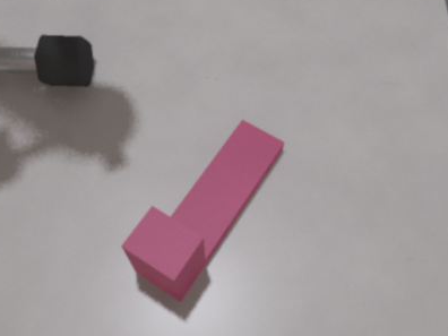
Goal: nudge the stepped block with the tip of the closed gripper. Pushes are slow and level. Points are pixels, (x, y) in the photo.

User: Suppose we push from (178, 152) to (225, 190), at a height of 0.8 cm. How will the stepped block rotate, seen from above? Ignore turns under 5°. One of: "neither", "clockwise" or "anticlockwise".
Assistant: clockwise
